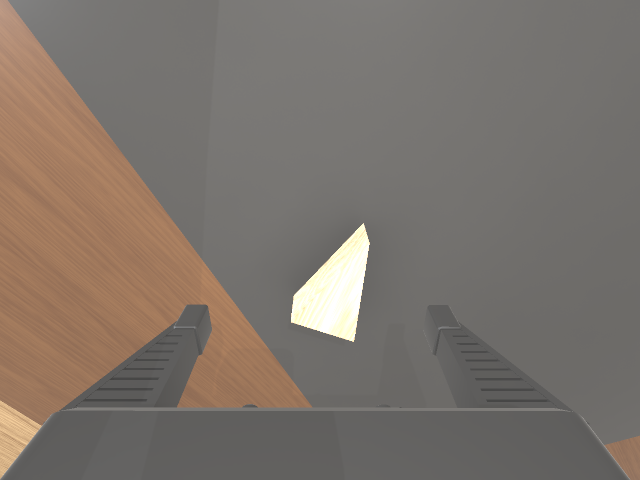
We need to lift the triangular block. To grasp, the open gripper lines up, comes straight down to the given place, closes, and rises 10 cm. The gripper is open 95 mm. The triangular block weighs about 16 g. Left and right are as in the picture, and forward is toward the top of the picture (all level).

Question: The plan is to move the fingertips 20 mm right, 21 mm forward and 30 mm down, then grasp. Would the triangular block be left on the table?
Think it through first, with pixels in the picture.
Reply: Open fingertips: (262, 245) and (454, 245)
Their height above the table: 20 mm
Way in: clear.
The fingers overlap it by 5 mm from their tips.
Width at the pads: 7 mm
Once gripped, the pads press on it about 20° from head-on.
Weight: about 16 g
Center of mass: (336, 291), 34 mm horizontally from the middle of where it's gripped
The pads can hold that.
Answer: No

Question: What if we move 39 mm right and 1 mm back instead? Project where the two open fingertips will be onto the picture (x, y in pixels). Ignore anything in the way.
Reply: (297, 320) and (511, 320)

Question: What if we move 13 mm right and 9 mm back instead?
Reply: (241, 333) and (450, 334)

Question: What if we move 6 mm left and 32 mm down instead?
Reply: (216, 278) and (396, 279)

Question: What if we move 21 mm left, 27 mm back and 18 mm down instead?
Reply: (189, 335) and (369, 336)
